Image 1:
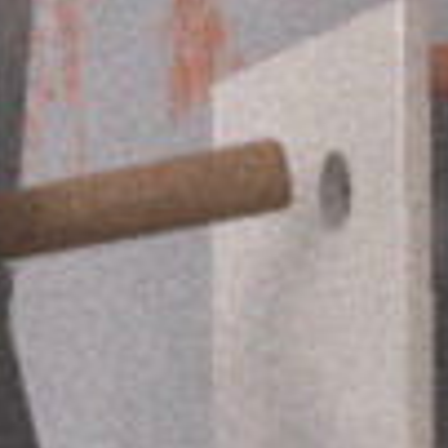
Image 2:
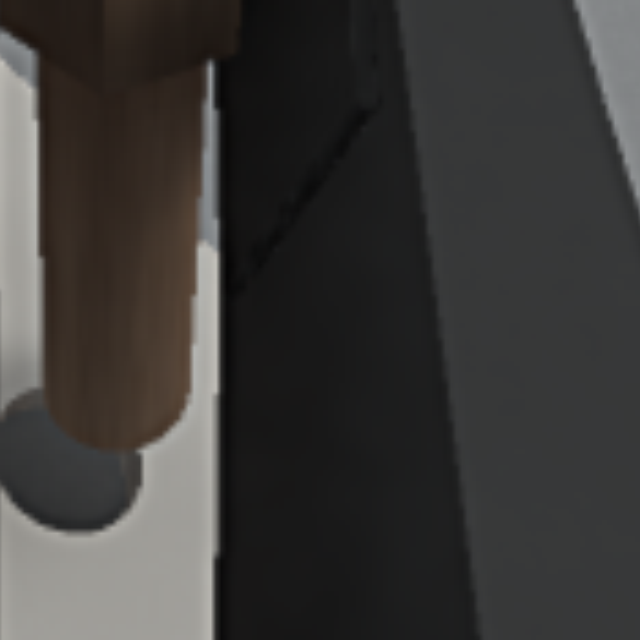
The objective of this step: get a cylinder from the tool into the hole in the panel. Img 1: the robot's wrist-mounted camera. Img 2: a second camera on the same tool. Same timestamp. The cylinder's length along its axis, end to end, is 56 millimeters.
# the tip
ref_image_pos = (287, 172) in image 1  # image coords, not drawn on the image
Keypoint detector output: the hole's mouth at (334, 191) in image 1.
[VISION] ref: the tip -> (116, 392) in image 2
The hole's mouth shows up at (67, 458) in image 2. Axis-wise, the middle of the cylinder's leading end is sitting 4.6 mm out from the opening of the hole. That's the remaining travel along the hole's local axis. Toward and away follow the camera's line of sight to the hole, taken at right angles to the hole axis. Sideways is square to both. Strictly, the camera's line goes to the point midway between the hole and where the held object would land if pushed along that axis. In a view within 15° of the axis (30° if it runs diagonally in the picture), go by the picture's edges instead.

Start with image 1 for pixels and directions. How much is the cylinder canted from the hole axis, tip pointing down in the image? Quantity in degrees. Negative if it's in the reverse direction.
-11.5
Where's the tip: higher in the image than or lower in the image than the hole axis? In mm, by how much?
1.9 mm higher
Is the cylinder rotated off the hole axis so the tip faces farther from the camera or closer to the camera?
closer
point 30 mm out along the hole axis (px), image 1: (28, 191)
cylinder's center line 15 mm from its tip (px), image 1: (133, 202)
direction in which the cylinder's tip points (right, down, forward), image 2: [-0.01, 0.64, 0.76]
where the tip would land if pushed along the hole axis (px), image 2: (87, 433)
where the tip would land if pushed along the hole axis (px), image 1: (333, 172)
